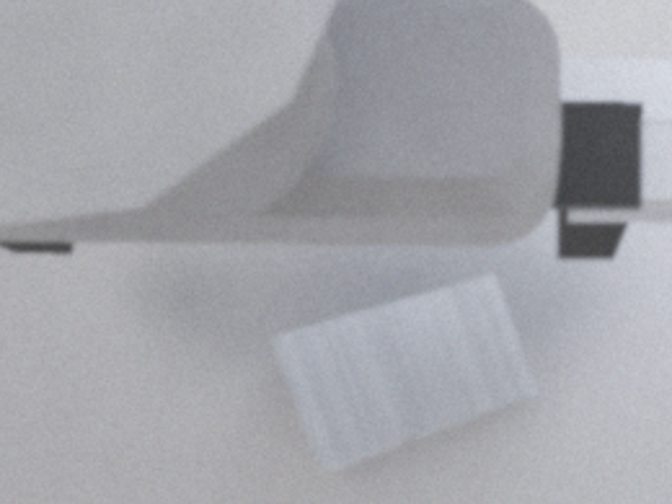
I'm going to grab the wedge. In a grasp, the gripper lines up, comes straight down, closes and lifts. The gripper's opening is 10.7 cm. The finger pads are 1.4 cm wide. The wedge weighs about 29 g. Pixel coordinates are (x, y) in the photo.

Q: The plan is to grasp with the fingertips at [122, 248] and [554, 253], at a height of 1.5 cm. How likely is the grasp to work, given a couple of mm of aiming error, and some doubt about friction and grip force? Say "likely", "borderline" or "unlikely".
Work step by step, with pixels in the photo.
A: Way in: clear.
Between the pads: nothing. They close 0.5 cm to the side of it.
Answer: unlikely
